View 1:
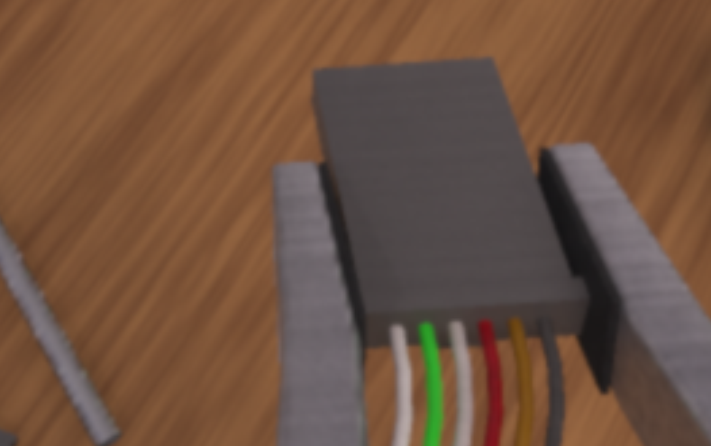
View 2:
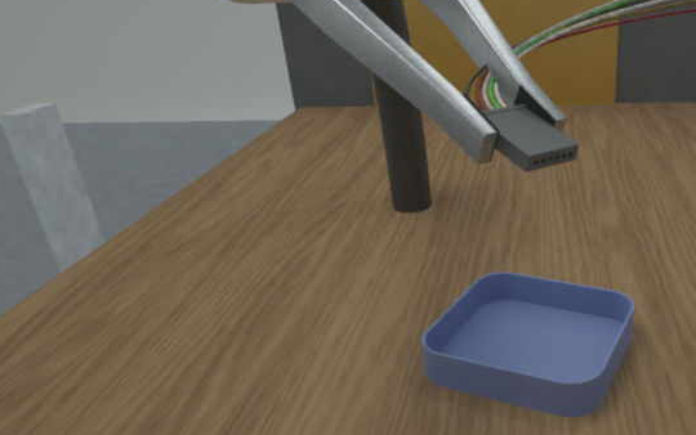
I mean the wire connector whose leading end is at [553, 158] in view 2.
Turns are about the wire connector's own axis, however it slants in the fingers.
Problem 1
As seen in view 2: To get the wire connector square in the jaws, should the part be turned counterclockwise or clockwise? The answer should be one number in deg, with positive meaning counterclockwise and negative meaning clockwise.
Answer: 0
